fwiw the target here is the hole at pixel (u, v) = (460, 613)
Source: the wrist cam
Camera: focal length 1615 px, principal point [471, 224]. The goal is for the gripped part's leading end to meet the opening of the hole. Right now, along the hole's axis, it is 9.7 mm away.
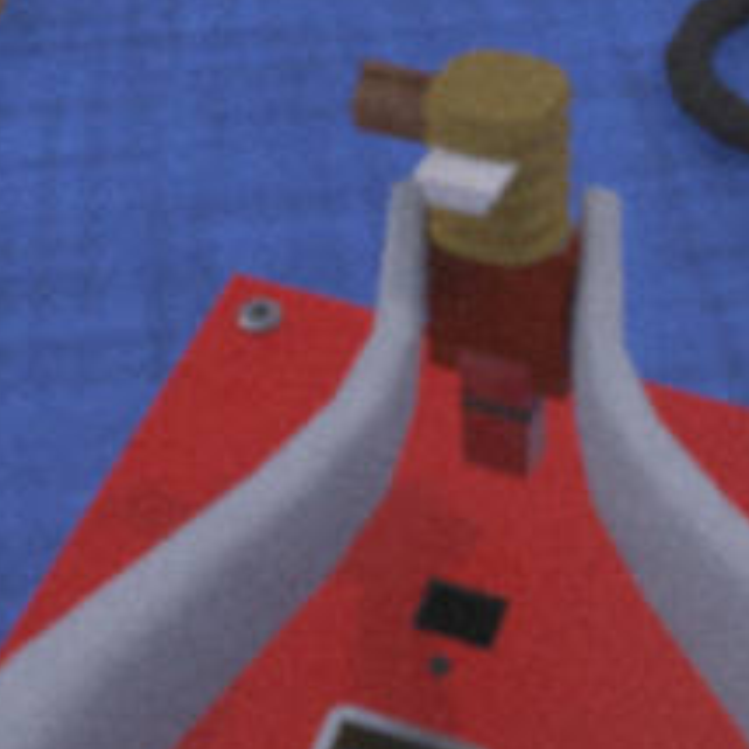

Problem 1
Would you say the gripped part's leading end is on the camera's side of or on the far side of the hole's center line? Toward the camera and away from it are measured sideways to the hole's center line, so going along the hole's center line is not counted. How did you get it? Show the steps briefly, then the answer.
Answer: Tip at [504, 456], hole at [460, 613]
Gap along the axis ≈ 9.7 mm
Pushed straight in, it lands at [500, 521]
Its miss has a component of 93.7 px away from the camera
Scale that way ≈ 9.29 px/mm
Offset = 93.7 / 9.29 = 10.1 mm
=> Far side
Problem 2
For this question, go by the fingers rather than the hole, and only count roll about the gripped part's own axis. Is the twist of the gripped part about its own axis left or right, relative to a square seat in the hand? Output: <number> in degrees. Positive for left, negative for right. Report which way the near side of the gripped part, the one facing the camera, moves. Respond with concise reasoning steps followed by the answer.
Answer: Across its tip, its midline runs from [472, 446] to [537, 465]
Square in the fingers, that would run from [469, 455] to [540, 456]
So it's rolled about 21° left
=> 21
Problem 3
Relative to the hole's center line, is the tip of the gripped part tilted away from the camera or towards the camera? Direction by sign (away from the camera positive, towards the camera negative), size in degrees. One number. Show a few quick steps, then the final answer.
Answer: Tip at [504, 456]
30 mm back along its center line: [500, 182]
If it were straight, that would be at [520, 210]
The difference has a component of 28.7 px away from the camera
At about 8.82 px/mm, that's 28.7 / 8.82 = 3.3 mm
Its tail end leans asin(3.3 / 30) = 6° that way, so its tip points towards the camera
=> -6
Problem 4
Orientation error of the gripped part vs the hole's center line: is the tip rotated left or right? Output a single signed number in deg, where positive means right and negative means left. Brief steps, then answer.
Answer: Tip at [504, 456]
30 mm back along its center line: [500, 182]
If it were straight, that would be at [520, 210]
The difference has a component of 21.5 px left
At about 13.02 px/mm, that's 21.5 / 13.02 = 1.7 mm
Its tail end leans asin(1.7 / 30) = 3° that way, so its tip points right
=> 3
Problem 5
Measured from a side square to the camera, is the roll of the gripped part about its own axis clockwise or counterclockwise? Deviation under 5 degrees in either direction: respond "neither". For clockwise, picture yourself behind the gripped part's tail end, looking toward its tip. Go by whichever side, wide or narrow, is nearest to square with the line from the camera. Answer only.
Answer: Clockwise
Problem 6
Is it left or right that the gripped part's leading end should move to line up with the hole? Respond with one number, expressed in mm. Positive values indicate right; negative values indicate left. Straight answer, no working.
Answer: -3.2
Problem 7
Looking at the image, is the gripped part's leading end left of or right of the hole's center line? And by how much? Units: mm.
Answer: Right, 3.2 mm
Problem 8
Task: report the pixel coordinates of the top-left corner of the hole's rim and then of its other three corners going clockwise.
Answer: [432, 578], [507, 600], [489, 649], [412, 625]
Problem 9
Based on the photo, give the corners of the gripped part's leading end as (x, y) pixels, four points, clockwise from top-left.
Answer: [482, 430], [546, 449], [528, 482], [463, 462]
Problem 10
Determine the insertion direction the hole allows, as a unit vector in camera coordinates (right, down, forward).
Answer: [-0.03, 0.72, 0.69]
